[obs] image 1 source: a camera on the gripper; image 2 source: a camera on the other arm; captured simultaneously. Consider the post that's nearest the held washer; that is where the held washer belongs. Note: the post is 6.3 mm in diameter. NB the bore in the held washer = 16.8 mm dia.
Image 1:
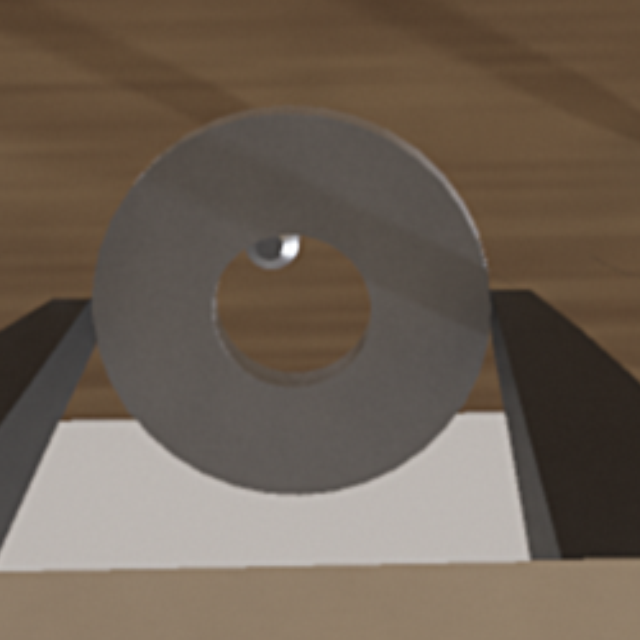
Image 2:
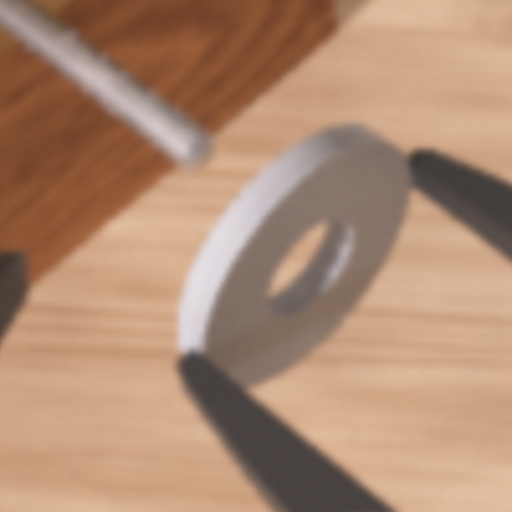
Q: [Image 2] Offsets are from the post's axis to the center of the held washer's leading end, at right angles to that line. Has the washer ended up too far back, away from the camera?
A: No
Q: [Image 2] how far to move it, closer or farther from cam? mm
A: farther, 2.1 mm
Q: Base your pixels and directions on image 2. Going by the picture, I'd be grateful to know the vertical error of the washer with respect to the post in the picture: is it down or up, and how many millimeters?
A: Down, 3.4 mm
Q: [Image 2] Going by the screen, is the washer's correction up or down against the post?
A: The correction is up on the screen.
